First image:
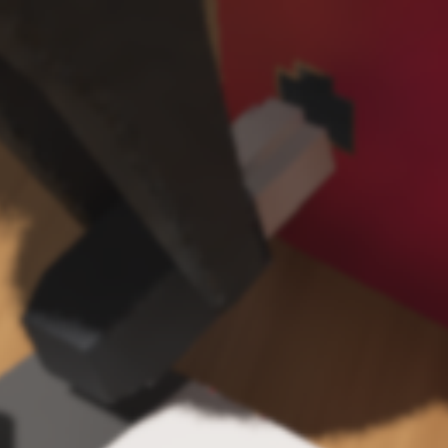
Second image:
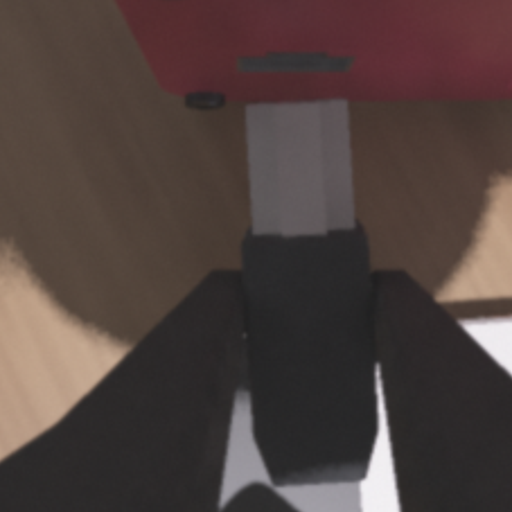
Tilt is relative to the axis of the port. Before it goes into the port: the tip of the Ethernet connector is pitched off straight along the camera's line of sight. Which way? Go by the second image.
Toward the lens

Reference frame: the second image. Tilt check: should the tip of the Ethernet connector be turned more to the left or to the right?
right

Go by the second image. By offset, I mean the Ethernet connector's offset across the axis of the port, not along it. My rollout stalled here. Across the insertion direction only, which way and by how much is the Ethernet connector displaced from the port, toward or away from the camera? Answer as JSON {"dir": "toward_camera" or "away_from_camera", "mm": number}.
{"dir": "away_from_camera", "mm": 1.7}

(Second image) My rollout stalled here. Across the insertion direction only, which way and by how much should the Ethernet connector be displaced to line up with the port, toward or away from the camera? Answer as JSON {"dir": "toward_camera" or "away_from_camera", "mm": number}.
{"dir": "toward_camera", "mm": 1.7}
